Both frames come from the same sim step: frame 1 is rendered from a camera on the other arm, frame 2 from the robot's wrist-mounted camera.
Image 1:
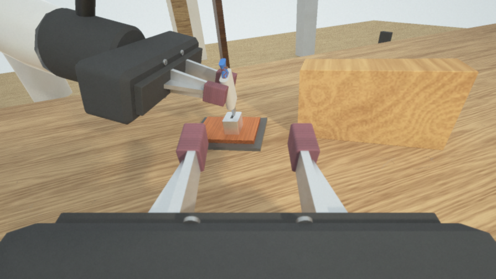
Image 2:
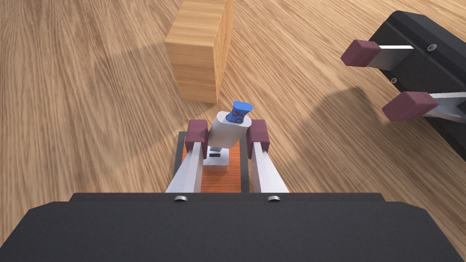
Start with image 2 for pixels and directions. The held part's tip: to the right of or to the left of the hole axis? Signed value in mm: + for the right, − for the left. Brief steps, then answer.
Lower end at (214,150), hole at (214,155)
Gap along the axis ≈ 3.6 mm
Pushed straight in, it lands at (214,151)
Its miss has a component of 0.6 px to the right
Scale that way ≈ 1.3 px/mm
Offset = 0.6 / 1.3 = 0.5 mm
Answer: 0.5

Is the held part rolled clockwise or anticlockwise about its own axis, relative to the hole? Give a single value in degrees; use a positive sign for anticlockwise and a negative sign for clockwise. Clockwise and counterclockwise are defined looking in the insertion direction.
0

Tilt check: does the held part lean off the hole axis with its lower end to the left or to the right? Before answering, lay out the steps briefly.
Lower end at (214,150)
50 mm back along its center line: (237,114)
If it were straight, that would be at (209,112)
The difference has a component of 27.8 px to the right
At about 1.88 px/mm, that's 27.8 / 1.88 = 14.8 mm
Its top leans asin(14.8 / 50) = 17° that way, so its lower end points to the left
Answer: Left

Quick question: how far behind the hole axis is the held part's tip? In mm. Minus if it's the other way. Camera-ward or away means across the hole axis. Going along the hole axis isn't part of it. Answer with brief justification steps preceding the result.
Image 2: lower end at (214,150), hole at (214,155)
Image 1: lower end at (234,113), hole at (232,116)
Let g be the gap along the axis, d the offset away from image 2's camera, and s the offset to the right in image 2
s ≈ 0.5 mm
In image 2 it looks 3.9 mm out along the axis: 0.37 g + 0.93 d = 3.9
In image 1 it looks 2.9 mm out along the axis: 0.9 g - 0.05 d - 0.44 s = 2.9
Solving: g = 3.6 mm, d = 2.8 mm
Answer: 2.8
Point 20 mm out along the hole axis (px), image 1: (229,98)
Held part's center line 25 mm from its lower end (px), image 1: (229,93)
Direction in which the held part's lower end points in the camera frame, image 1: [0.13, 0.64, 0.76]
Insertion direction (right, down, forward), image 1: [0.08, 0.84, 0.53]
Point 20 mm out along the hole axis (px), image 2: (213,144)
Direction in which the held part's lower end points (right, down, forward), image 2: [-0.30, 0.45, 0.84]
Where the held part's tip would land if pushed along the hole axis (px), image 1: (234,116)
